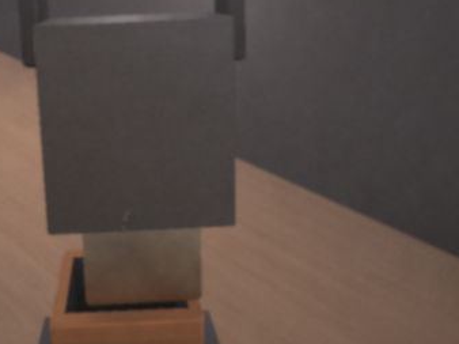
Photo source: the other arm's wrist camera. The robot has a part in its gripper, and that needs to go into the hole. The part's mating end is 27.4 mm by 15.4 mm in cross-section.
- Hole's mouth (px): (125, 280)
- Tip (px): (141, 277)
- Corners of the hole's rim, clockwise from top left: (73, 257), (175, 252), (188, 308), (64, 313)
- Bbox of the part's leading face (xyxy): [89, 253, 198, 305]
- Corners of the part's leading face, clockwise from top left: (93, 257), (185, 253), (198, 299), (89, 305)
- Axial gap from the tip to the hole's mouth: 1.6 mm
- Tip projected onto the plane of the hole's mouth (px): (141, 282)
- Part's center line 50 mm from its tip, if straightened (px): (135, 88)

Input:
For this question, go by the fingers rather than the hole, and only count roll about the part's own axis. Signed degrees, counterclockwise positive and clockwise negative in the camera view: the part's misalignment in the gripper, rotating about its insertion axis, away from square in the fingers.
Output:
3°

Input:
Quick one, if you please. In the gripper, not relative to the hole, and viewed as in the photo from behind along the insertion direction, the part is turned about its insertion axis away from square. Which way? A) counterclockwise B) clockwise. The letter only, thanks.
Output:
A

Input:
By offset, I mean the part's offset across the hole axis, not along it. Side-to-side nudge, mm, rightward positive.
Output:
-4.3 mm

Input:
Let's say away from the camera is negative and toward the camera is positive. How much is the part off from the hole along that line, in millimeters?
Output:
+0.9 mm
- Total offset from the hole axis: 4.4 mm
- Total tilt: 0 degrees
